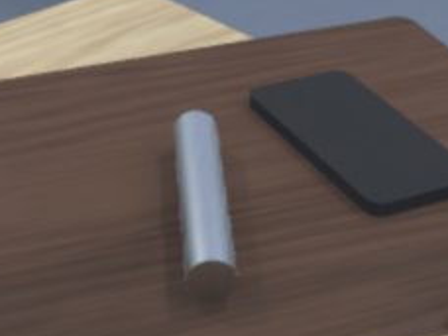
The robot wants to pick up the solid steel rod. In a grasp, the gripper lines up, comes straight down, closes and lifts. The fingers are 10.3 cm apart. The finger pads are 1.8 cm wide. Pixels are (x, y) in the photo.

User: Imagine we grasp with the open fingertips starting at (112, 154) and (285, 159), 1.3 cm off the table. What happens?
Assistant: It swings in the fingers, since they grip too far from its center of mass.
